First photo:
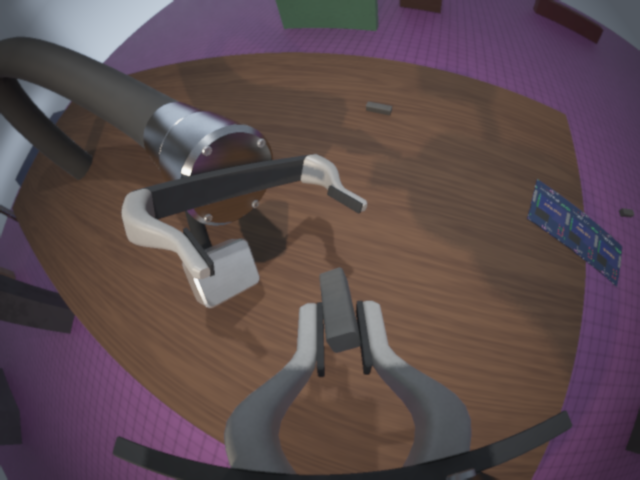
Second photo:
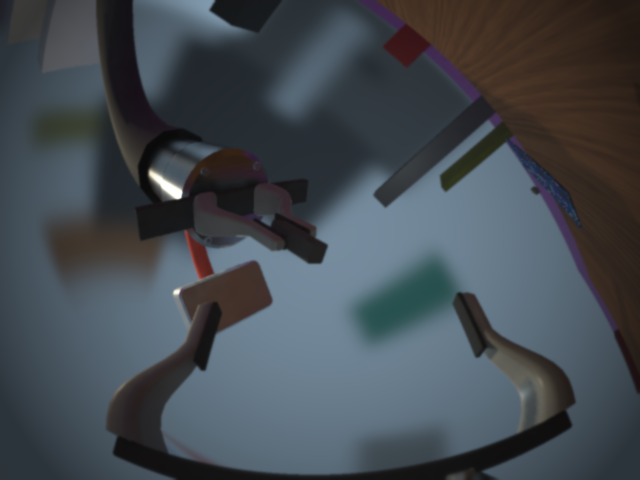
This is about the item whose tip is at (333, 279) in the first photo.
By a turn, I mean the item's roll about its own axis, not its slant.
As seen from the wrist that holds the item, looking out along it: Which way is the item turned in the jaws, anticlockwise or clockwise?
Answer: anticlockwise

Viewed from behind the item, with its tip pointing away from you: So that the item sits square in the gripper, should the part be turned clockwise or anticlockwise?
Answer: clockwise

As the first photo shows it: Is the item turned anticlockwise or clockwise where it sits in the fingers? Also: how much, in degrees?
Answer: 19 degrees anticlockwise

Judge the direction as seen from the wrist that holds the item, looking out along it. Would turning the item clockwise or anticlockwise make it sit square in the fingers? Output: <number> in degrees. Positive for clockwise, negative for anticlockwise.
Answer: 19
